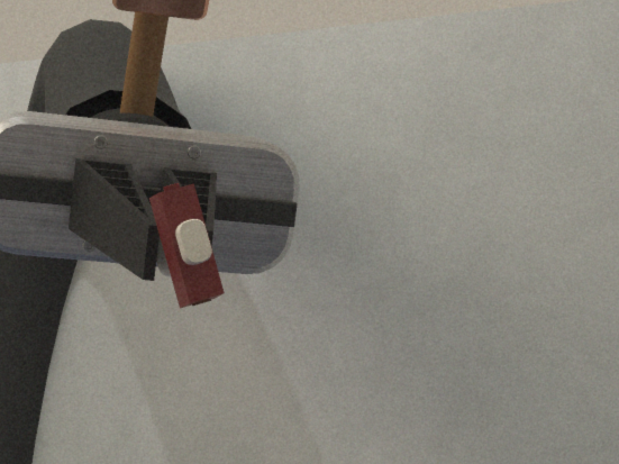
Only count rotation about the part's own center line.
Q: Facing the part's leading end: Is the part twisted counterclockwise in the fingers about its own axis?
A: yes
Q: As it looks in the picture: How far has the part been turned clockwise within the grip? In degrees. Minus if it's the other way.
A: -20
